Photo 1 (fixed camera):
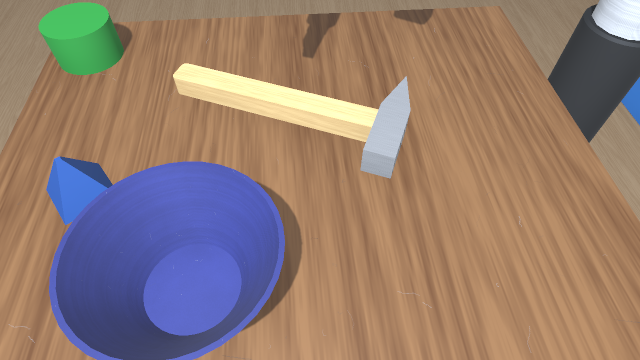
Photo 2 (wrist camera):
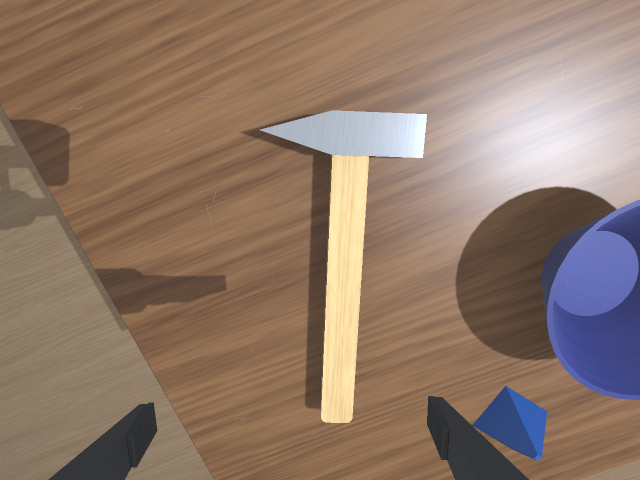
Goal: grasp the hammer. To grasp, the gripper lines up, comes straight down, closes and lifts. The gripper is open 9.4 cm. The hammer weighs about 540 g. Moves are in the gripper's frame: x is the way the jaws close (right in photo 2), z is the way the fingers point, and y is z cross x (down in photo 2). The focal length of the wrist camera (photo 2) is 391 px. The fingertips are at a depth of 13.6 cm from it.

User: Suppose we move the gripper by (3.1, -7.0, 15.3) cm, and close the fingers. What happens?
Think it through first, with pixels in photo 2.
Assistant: Open fingertips: (278, 178) and (414, 176)
Their height above the table: 1.3 cm
Way in: clear.
The fingers overlap it by 0.8 cm from their tips.
Width at the pads: 2.4 cm
Once gripped, the pads press on it head-on.
Weight: about 540 g
Center of mass: (354, 154), 1.6 cm horizontally from the middle of where it's gripped
The pads can hold that.
Answer: It's held firmly, and lifts cleanly.

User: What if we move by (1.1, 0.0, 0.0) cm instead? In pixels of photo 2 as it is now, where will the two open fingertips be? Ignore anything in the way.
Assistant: (187, 415) and (458, 409)

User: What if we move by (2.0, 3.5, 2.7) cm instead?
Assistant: (236, 443) and (452, 438)

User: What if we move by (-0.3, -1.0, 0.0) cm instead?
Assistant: (145, 391) and (420, 385)

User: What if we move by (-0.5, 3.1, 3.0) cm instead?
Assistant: (180, 433) and (394, 428)

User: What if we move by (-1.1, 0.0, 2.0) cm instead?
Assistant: (147, 383) and (385, 378)

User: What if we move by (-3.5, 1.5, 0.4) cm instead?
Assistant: (69, 447) and (328, 440)
